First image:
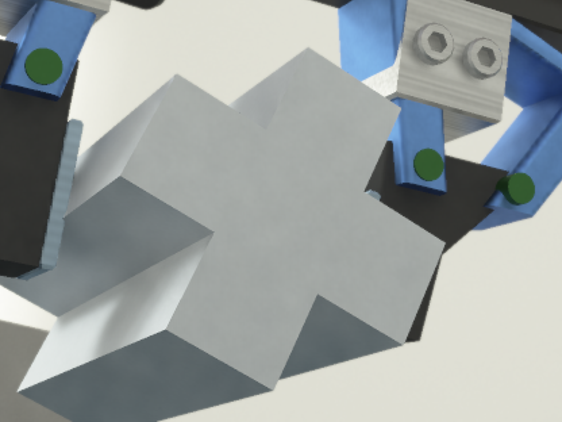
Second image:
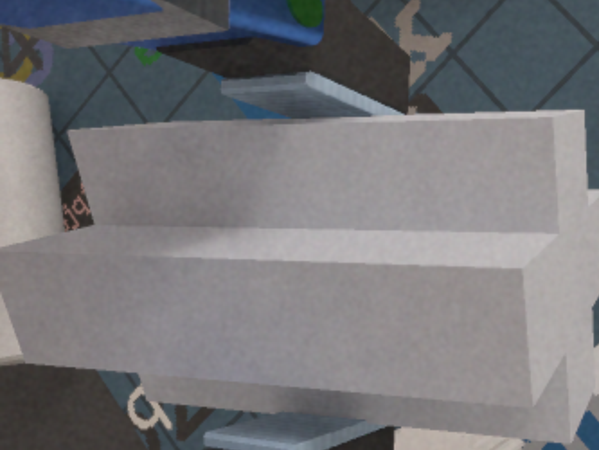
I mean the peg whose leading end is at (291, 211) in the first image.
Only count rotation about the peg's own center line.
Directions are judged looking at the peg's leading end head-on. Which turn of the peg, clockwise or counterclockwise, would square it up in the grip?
counterclockwise

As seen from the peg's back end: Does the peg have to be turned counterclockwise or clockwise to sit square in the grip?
clockwise

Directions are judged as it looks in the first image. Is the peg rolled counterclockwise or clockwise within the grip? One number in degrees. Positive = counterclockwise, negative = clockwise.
-19

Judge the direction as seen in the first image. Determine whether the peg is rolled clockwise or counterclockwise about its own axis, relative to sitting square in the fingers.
clockwise
